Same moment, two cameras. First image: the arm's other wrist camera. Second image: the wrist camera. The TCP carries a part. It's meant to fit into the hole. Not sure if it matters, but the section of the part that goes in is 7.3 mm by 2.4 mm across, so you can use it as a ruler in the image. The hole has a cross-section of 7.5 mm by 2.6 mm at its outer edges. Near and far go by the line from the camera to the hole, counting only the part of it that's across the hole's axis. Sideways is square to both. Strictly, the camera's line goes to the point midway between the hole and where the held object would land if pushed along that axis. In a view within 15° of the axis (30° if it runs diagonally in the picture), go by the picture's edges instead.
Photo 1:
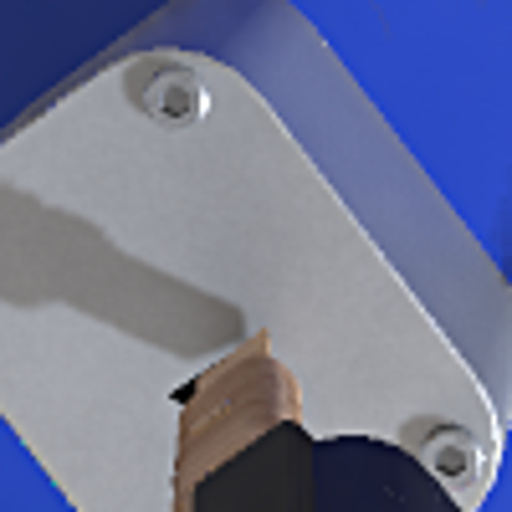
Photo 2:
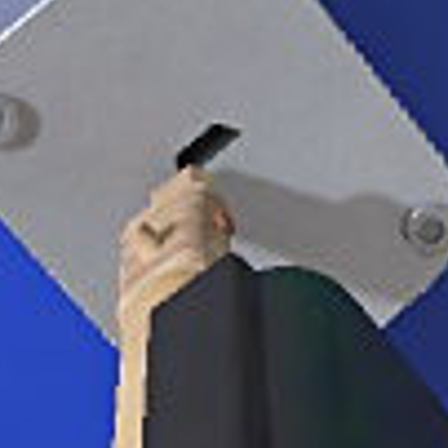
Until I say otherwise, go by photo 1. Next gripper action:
Swing the part's tail end 10° to the left and 7° further from the camera, pivoting on its tip. Move the part 1.1 mm to the left and 4.0 mm further from the camera. Then guide it straight in.
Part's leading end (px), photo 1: (240, 362)
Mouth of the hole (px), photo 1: (211, 384)
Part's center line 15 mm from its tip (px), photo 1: (239, 434)
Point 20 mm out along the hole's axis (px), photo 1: (152, 487)
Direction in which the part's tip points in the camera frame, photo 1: [0.01, -0.21, 0.98]
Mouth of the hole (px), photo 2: (203, 149)
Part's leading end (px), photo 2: (178, 188)
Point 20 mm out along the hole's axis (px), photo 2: (252, 220)
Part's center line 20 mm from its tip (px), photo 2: (175, 271)
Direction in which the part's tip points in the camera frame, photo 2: [0.01, -0.21, 0.98]
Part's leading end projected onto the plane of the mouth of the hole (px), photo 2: (173, 181)
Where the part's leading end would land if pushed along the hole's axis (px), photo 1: (245, 353)
